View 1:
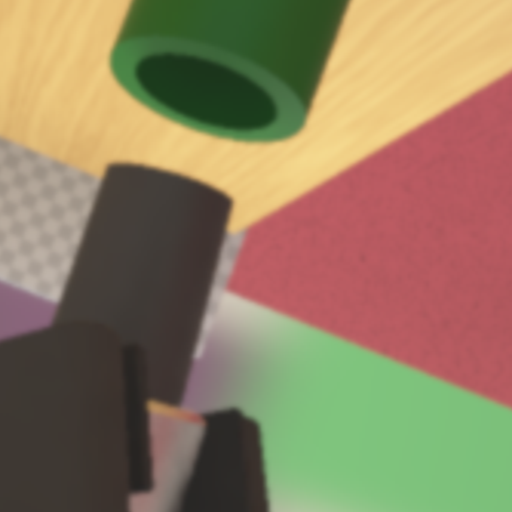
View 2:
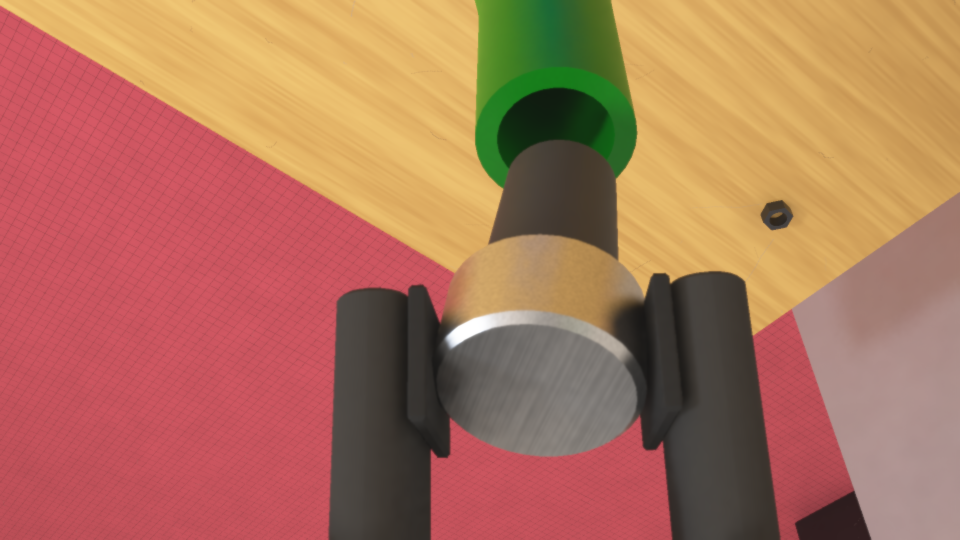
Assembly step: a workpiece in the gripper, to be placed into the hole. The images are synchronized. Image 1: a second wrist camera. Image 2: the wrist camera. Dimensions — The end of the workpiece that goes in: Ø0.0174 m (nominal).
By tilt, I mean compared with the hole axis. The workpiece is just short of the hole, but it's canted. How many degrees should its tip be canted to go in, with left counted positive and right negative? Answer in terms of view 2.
+7°
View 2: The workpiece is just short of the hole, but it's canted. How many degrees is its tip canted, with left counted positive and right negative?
-7°
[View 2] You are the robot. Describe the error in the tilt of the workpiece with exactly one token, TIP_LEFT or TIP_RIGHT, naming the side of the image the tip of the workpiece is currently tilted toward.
TIP_RIGHT
